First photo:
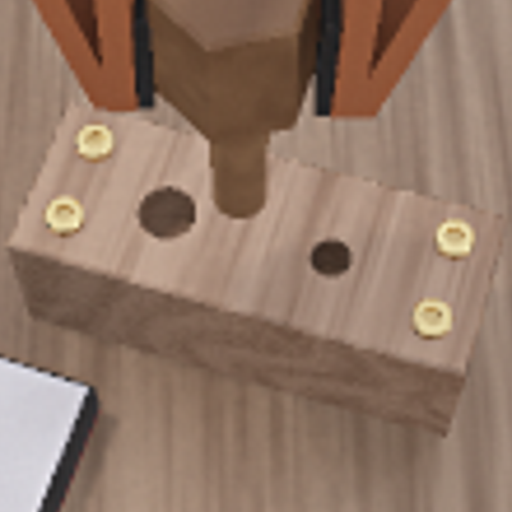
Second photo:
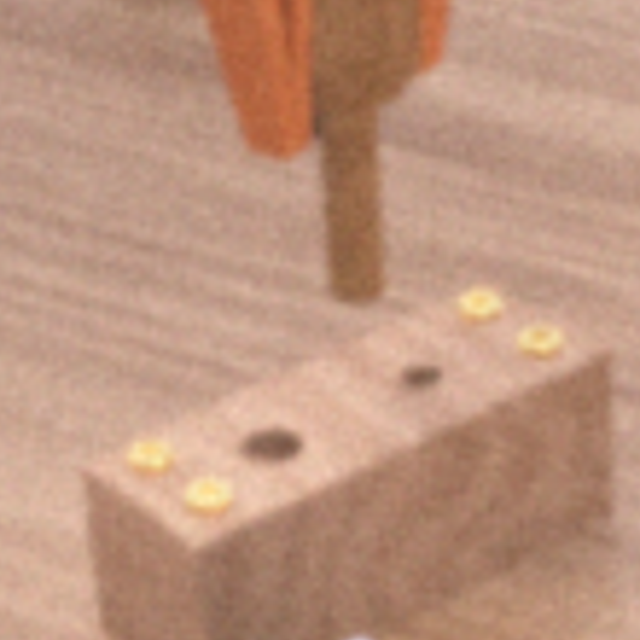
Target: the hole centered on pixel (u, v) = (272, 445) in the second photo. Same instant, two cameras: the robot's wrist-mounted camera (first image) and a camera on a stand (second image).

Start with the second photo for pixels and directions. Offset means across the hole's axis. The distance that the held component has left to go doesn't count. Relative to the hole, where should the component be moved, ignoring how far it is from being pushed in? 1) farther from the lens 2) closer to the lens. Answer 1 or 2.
2

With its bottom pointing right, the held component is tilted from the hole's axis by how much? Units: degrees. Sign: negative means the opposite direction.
-1

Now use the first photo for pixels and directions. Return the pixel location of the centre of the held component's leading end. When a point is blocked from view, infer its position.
(240, 194)

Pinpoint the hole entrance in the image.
(167, 213)

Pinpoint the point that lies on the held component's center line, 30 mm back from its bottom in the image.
(236, 40)

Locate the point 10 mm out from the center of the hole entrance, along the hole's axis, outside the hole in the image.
(162, 172)

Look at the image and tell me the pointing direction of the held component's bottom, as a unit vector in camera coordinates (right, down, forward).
[0.08, 0.55, 0.83]

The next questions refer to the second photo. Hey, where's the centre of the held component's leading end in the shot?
(357, 290)

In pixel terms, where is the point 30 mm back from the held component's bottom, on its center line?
(342, 22)

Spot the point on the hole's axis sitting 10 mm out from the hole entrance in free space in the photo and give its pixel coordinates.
(265, 363)

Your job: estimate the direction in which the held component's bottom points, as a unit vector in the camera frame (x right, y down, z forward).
[0.06, 0.81, 0.58]

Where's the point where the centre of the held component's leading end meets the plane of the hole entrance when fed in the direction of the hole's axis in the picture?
(366, 421)

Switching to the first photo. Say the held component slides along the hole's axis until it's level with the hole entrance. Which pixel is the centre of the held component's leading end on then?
(242, 258)
